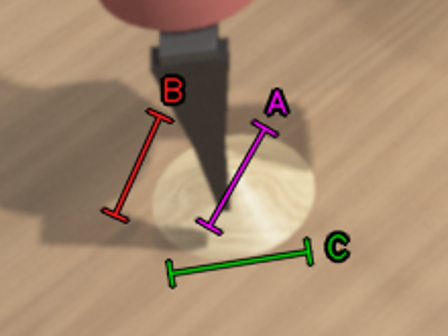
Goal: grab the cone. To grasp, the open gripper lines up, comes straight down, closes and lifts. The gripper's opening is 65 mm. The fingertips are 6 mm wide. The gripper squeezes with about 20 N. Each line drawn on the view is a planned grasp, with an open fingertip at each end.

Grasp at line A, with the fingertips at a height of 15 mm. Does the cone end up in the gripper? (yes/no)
no
